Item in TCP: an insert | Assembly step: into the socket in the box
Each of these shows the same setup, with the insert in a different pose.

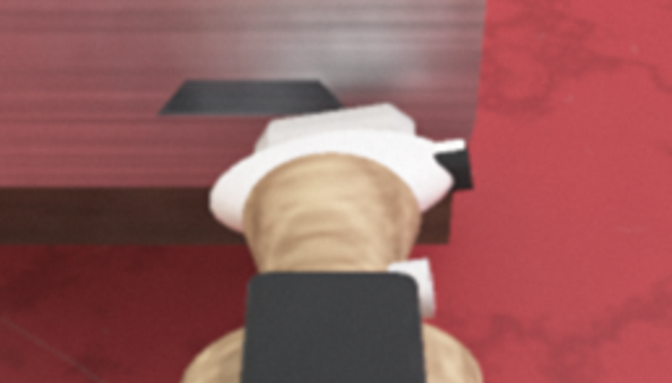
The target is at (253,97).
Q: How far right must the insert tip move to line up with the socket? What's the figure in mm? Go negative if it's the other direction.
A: -10.1
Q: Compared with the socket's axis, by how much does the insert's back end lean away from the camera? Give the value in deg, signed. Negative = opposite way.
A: 6
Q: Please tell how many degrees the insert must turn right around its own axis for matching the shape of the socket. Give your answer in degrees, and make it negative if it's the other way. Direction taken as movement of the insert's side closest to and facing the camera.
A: 10
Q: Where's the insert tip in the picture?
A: (332,121)

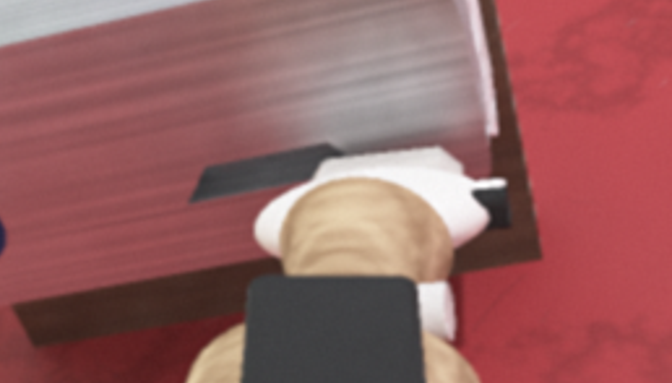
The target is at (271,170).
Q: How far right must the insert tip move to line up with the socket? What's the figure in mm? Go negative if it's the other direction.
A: -14.6
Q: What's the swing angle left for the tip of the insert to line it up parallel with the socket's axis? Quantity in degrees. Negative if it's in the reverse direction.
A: 6
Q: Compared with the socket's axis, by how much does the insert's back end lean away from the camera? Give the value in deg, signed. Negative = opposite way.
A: 0
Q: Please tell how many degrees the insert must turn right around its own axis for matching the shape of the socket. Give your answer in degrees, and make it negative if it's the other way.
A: -2
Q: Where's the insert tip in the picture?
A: (383,162)

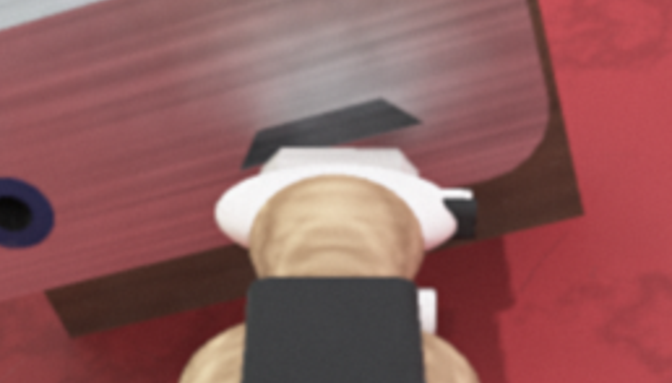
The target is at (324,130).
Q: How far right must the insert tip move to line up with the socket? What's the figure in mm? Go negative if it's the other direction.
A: -2.0
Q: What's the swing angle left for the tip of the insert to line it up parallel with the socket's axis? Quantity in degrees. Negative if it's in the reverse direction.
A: 1
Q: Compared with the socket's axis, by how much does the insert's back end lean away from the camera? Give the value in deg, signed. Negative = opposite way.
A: 0
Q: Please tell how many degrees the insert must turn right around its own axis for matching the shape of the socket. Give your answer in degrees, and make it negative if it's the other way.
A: -17
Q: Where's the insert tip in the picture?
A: (339,157)

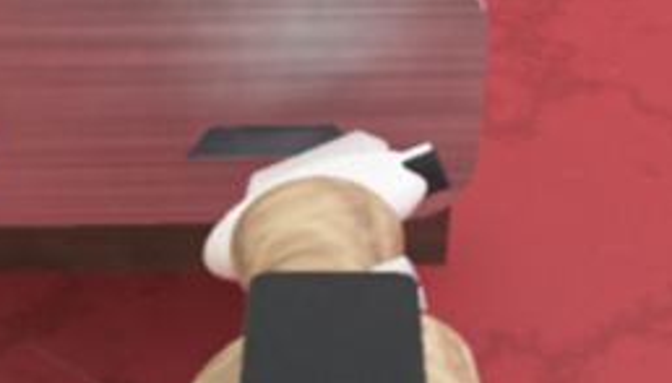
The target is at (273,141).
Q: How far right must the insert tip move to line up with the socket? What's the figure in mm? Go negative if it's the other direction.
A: -4.9
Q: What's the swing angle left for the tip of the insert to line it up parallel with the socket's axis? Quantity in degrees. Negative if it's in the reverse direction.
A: -2
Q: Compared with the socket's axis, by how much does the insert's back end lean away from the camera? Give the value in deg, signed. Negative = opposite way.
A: -1
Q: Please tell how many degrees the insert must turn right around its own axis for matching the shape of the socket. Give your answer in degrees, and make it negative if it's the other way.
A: 24
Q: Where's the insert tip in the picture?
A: (309,160)

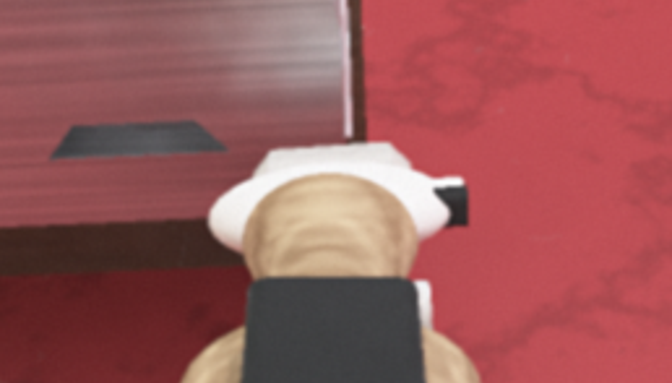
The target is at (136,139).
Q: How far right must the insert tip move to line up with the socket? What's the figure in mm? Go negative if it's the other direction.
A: -25.8
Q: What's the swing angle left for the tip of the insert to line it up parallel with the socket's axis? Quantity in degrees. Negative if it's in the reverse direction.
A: 0
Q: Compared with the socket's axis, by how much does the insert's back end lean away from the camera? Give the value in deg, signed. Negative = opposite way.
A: 0
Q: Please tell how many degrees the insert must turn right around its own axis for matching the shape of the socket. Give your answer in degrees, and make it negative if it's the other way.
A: 2
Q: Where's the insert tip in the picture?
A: (330,155)

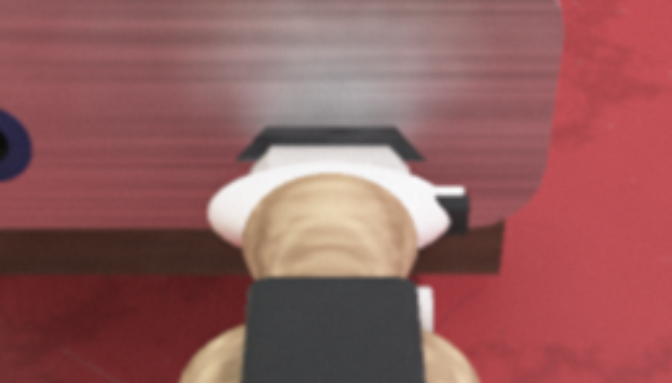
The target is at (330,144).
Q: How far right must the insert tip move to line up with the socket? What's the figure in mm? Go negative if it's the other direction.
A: 0.0
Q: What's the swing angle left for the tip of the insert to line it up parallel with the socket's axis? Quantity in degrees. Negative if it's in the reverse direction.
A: 0
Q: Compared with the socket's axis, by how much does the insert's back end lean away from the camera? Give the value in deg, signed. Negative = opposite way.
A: 0
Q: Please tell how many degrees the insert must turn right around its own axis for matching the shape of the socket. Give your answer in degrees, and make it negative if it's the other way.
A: 0
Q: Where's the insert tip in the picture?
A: (330,155)

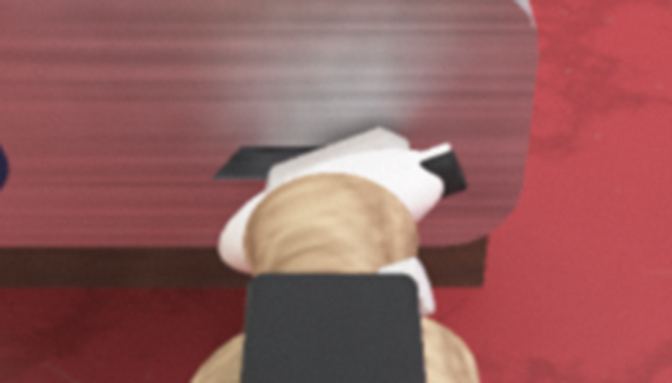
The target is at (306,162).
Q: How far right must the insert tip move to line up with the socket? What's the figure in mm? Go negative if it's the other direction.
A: -3.1
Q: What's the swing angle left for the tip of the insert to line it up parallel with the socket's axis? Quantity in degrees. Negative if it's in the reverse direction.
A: 0
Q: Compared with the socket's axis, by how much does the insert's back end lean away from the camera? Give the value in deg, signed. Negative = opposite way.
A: 0
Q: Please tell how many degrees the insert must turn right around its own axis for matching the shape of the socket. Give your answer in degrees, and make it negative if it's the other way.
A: 23
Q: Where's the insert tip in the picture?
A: (330,155)

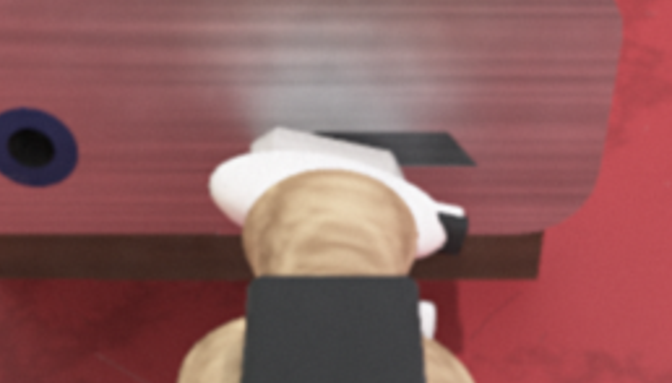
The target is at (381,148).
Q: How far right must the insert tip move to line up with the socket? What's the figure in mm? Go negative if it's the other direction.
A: 6.4
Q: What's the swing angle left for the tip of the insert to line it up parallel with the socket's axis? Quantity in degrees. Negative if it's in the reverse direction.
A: 0
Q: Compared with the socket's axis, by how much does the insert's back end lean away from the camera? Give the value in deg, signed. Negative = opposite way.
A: 1
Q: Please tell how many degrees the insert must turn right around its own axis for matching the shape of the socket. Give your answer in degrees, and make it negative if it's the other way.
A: -14
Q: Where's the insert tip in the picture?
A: (331,148)
